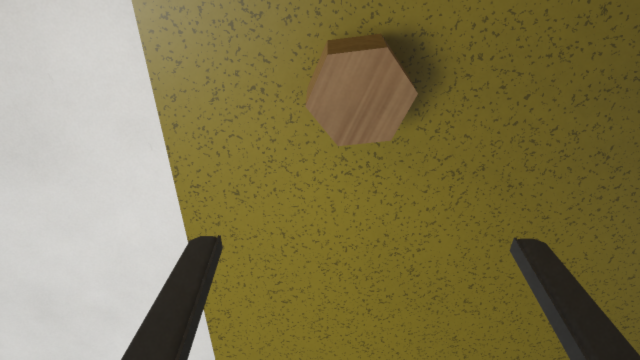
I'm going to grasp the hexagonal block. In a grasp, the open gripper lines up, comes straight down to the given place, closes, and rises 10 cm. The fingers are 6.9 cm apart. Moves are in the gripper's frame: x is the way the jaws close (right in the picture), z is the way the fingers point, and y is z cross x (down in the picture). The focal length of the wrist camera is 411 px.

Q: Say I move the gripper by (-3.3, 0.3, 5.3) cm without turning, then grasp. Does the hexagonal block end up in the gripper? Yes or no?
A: No
